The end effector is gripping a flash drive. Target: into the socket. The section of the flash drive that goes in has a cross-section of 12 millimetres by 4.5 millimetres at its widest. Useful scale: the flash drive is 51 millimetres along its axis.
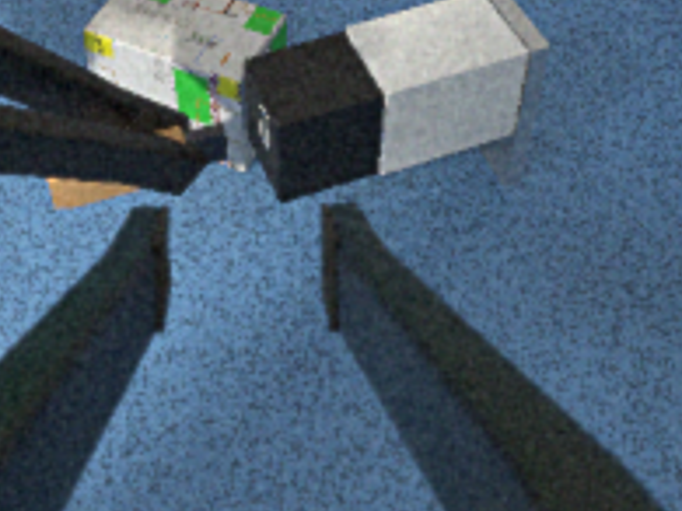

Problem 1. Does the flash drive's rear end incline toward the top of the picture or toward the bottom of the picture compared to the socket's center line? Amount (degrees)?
2 degrees up
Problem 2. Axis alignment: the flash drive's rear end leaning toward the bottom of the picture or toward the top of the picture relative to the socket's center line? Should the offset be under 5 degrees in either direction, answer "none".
none
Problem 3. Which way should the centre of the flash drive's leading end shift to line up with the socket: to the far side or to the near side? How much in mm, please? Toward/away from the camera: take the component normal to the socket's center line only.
Can't tell exactly from this view: somewhere between 17 mm to the near side and 3 mm to the far side. A closer look or another angle would help.
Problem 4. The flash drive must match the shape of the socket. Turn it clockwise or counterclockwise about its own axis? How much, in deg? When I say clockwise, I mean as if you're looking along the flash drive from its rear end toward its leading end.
Can't tell exactly from this view: somewhere between 35 degrees clockwise and 4 degrees counterclockwise. I'd look again from closer, or from another side.
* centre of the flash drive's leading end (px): (225, 140)
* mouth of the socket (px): (264, 126)
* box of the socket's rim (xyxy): [260, 106, 268, 146]
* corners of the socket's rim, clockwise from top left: (260, 106), (267, 118), (268, 146), (262, 134)
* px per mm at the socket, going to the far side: 0.7
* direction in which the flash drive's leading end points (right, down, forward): [0.96, -0.24, 0.16]
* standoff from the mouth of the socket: 12 mm
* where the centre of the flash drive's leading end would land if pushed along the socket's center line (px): (264, 128)
